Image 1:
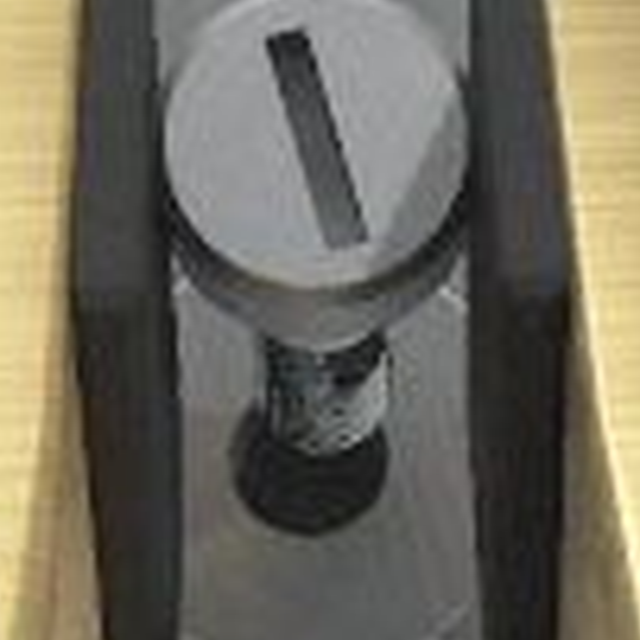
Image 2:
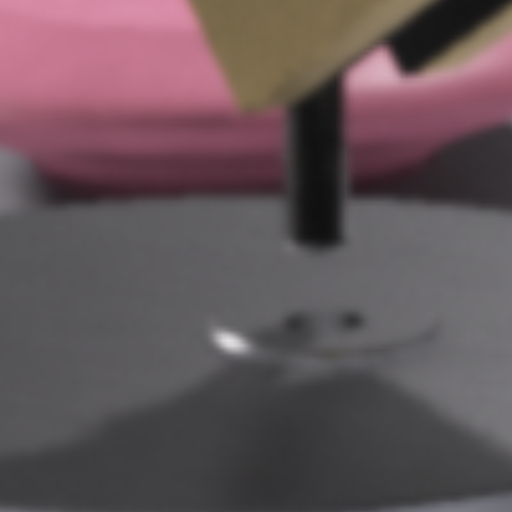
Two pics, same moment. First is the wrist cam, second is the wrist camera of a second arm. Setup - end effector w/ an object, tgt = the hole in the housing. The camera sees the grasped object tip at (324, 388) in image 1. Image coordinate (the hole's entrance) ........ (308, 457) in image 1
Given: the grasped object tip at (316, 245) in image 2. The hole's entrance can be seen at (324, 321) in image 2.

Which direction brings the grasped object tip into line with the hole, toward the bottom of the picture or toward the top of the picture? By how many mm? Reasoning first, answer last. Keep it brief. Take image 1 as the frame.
Tip at (324, 388), hole at (308, 457)
Gap along the axis ≈ 6.7 mm
Pushed straight in, it lands at (329, 420)
Its miss has a component of 37.6 px toward the top of the picture
Scale that way ≈ 21.38 px/mm
Offset = 37.6 / 21.38 = 1.8 mm
Final answer: 1.8 mm down
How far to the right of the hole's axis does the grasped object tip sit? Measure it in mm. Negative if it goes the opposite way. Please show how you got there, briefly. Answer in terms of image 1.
Tip at (324, 388), hole at (308, 457)
Gap along the axis ≈ 6.7 mm
Pushed straight in, it lands at (329, 420)
Its miss has a component of 19.7 px to the right
Scale that way ≈ 21.69 px/mm
Offset = 19.7 / 21.69 = 0.9 mm
Final answer: +0.9
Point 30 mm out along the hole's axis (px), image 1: (278, 297)
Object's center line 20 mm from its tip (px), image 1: (320, 272)
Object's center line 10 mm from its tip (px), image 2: (315, 138)
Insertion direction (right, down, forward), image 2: [0.08, 0.97, 0.23]
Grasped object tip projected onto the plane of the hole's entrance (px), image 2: (317, 315)
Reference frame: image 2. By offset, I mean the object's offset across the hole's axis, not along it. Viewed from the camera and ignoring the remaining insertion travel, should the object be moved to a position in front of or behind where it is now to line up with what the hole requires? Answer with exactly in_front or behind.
in_front
